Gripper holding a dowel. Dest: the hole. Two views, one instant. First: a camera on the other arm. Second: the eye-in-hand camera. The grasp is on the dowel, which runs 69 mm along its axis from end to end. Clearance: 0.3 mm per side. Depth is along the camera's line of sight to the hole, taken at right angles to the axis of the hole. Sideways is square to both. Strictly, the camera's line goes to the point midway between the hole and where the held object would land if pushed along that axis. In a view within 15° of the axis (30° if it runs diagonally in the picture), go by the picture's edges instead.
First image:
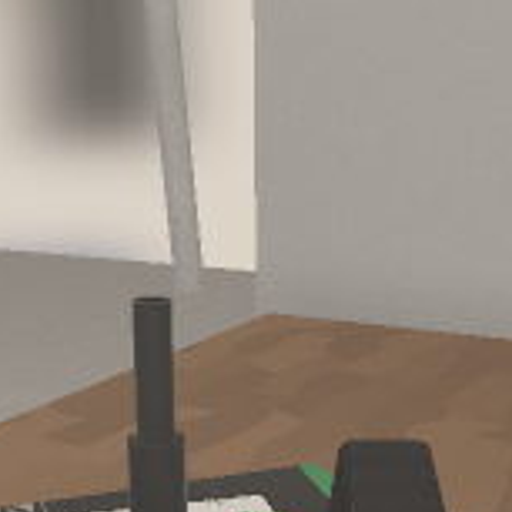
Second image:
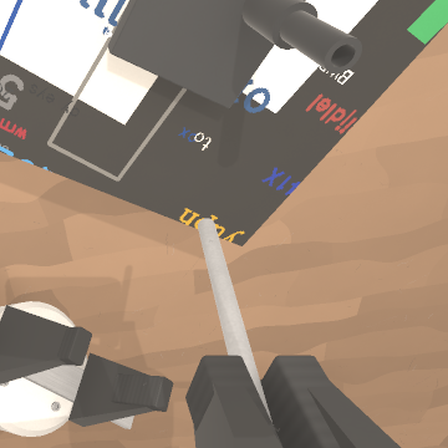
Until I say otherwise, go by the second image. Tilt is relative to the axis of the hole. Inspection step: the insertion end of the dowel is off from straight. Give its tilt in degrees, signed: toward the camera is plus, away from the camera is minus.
-4.4°
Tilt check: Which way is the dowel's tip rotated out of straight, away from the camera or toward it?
The tip is rotated 4.4° away from the camera.
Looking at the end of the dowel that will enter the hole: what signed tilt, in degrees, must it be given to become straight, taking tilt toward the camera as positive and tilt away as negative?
4.4°
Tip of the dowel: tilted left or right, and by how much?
Right by 3.8°
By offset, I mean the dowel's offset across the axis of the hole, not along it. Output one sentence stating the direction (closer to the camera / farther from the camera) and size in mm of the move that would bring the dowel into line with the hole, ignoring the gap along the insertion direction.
Move it 9.3 mm closer to the camera.
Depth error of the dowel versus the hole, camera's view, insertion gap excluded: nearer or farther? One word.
farther
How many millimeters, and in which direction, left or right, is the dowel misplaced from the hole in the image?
46.7 mm, left
